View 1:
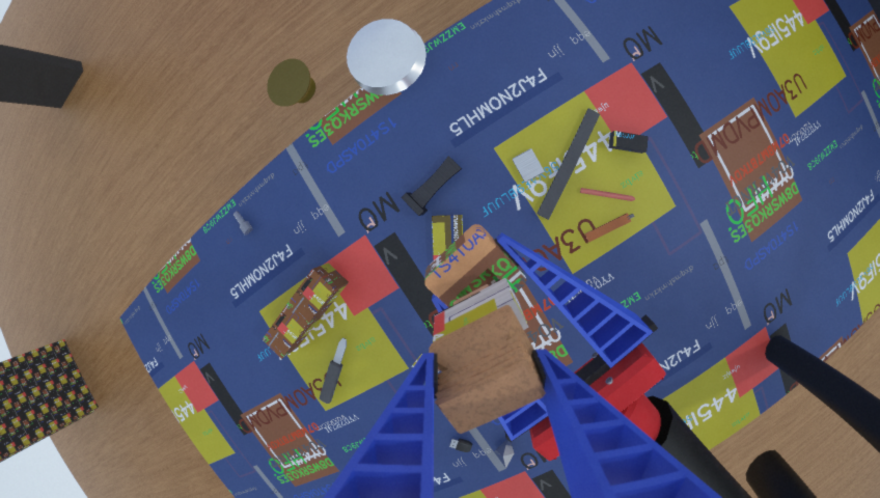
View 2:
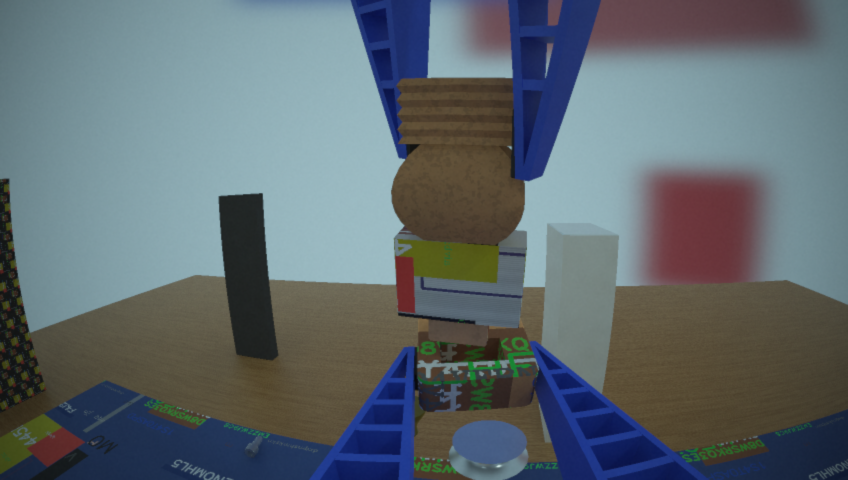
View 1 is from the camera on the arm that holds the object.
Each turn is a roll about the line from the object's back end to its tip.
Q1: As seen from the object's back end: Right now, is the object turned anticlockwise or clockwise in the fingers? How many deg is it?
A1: anticlockwise, 29°
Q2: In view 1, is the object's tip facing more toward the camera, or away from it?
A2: away
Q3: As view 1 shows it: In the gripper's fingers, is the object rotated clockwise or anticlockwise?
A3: anticlockwise
